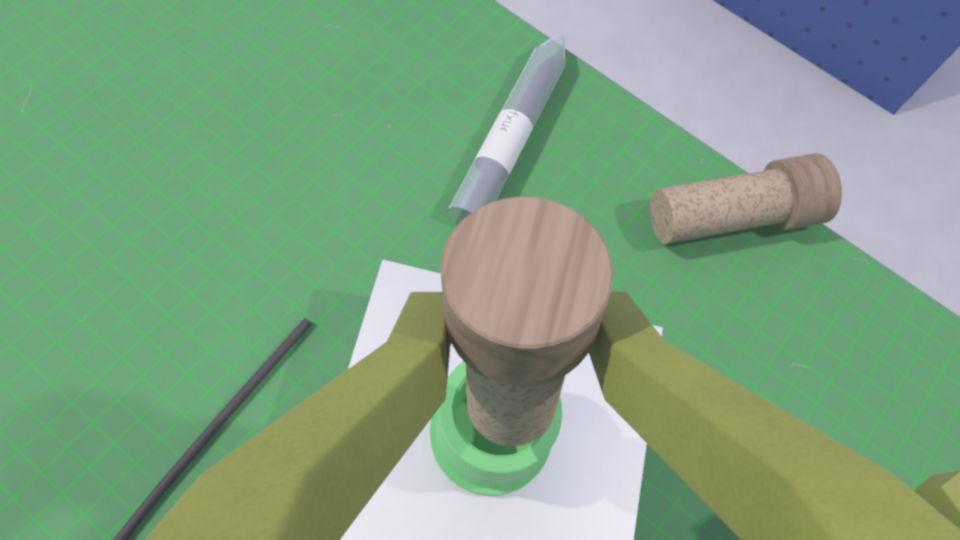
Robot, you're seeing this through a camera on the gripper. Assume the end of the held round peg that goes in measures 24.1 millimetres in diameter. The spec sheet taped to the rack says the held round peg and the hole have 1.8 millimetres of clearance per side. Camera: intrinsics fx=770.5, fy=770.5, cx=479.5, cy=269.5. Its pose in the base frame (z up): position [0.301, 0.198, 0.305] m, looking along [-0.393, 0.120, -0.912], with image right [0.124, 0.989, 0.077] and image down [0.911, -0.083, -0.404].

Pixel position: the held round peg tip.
(511,402)
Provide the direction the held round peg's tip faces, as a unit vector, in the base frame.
[0.09, 0.07, -0.99]
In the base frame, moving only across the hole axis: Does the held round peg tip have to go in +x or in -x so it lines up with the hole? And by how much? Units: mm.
-x, 4.4 mm
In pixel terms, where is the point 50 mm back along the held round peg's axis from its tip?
(520,326)
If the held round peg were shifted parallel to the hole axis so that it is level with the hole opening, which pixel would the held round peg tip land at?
(501,423)
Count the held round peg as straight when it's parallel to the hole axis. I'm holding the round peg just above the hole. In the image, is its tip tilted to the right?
Yes
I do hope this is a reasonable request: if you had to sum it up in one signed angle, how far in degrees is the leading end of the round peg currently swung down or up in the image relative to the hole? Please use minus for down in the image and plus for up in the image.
-4°
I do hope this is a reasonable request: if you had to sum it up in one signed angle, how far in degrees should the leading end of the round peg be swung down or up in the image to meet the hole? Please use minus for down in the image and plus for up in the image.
+4°
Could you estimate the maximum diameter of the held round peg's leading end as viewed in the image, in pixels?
89 px
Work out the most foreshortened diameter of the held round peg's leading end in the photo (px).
85 px
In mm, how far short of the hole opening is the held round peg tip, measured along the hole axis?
Hard to tell when looking along the axis: about 14 to 39 mm. A look from the side would settle it.
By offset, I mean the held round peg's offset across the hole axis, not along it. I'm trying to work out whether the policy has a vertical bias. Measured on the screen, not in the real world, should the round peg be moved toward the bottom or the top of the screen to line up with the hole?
Top
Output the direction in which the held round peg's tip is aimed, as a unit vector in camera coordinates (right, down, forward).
[0.00, 0.48, 0.88]
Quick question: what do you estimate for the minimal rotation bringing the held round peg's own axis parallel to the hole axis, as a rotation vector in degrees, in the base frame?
[-4, 5, 0]
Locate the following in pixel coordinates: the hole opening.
(500,409)
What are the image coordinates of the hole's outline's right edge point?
(545,409)
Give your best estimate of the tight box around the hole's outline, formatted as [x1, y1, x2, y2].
[455, 365, 545, 454]
